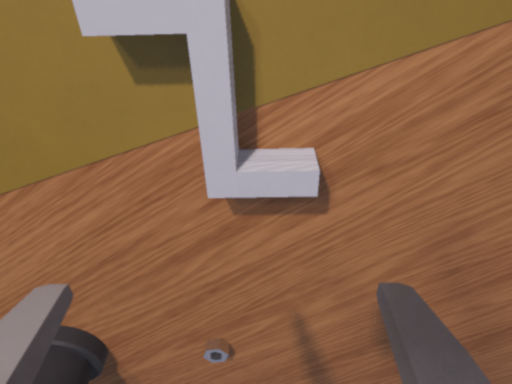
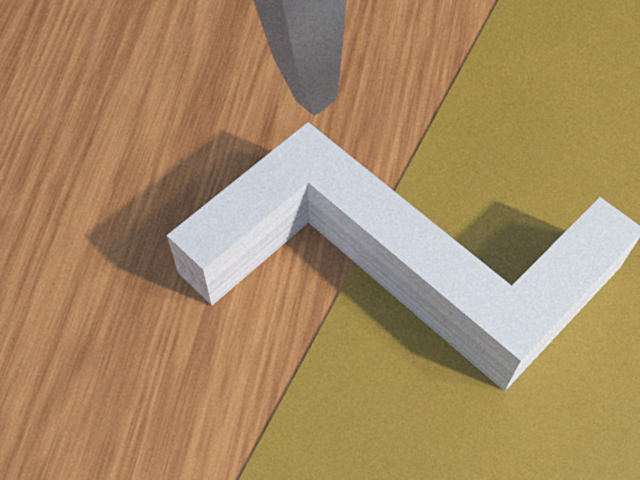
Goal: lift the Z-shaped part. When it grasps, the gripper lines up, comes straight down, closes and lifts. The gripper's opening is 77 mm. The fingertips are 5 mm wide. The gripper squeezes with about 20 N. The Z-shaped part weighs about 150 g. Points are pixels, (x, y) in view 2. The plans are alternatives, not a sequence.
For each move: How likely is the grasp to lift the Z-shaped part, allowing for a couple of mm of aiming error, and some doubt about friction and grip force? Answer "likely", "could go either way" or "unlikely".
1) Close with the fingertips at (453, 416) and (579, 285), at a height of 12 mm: unlikely
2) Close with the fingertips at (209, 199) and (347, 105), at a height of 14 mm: unlikely
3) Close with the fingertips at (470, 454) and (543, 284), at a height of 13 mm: unlikely
